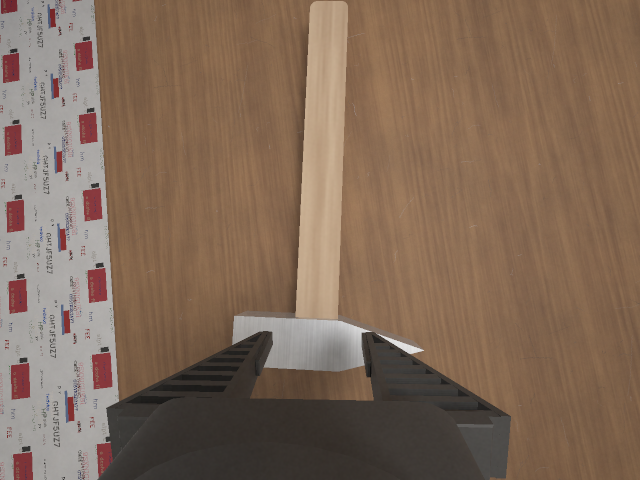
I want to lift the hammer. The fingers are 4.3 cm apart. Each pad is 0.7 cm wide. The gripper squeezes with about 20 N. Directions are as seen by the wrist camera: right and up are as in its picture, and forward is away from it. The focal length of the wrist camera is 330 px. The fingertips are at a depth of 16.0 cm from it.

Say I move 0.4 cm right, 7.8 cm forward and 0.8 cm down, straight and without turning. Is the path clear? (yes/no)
no

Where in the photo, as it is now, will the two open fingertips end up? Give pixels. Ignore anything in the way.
(293, 317) and (353, 317)

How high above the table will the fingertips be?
0.1 cm

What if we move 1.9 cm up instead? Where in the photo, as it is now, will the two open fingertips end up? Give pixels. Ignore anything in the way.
(272, 299) and (361, 299)

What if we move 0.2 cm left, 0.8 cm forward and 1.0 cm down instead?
(270, 353) and (354, 354)

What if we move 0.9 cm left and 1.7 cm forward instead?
(261, 328) and (341, 329)

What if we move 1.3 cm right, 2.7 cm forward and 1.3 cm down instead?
(302, 347) and (378, 348)

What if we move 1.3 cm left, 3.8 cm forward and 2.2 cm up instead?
(259, 282) and (331, 282)

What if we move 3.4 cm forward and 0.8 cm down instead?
(281, 333) and (354, 334)

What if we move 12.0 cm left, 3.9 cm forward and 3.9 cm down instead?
(84, 382) and (153, 383)

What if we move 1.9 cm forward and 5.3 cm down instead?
(277, 425) and (357, 427)
